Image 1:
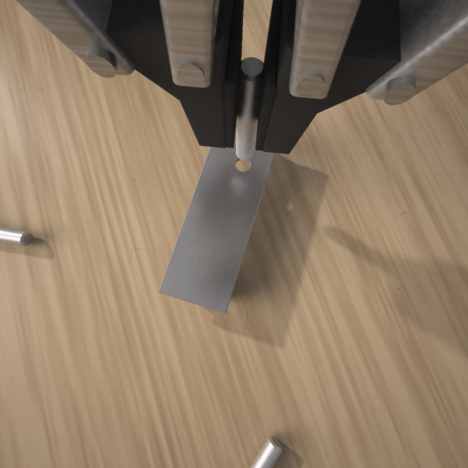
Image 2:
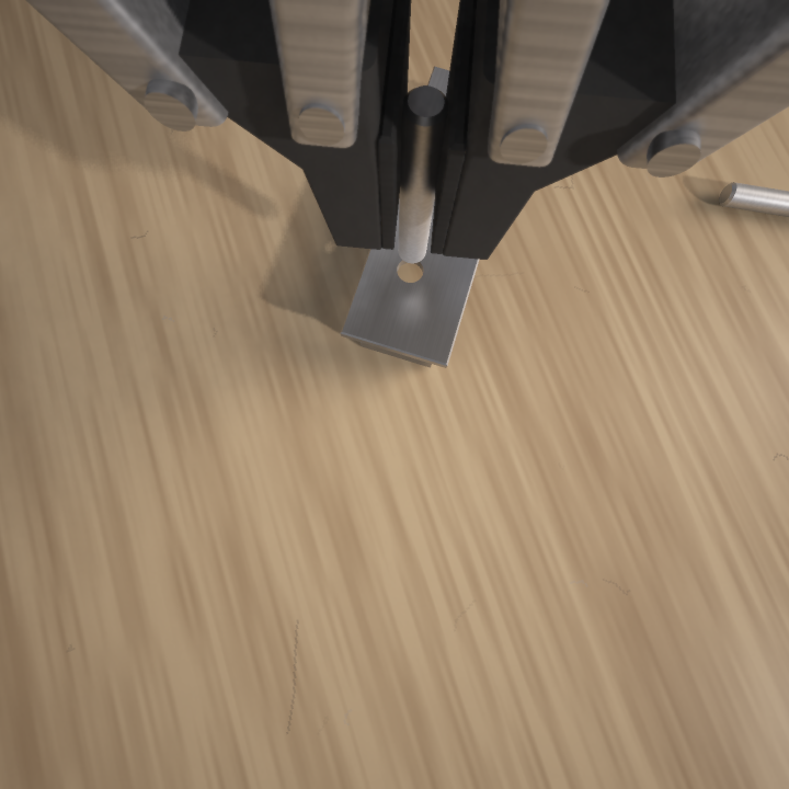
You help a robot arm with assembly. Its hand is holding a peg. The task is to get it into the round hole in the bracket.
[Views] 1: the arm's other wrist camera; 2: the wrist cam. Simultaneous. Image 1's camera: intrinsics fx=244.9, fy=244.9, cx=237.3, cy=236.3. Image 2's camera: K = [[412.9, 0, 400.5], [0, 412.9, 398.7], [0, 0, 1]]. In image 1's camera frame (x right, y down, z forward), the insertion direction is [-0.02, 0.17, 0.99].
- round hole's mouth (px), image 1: (243, 164)
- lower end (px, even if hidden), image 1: (244, 153)
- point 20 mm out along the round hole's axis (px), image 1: (245, 136)
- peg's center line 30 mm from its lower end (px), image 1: (249, 94)
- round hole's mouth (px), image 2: (410, 270)
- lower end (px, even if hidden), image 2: (412, 251)
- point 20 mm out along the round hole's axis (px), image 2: (414, 222)
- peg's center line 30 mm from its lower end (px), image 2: (421, 150)
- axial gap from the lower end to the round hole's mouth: 0.0088 m
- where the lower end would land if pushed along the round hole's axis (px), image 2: (410, 270)
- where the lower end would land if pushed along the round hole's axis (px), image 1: (243, 164)
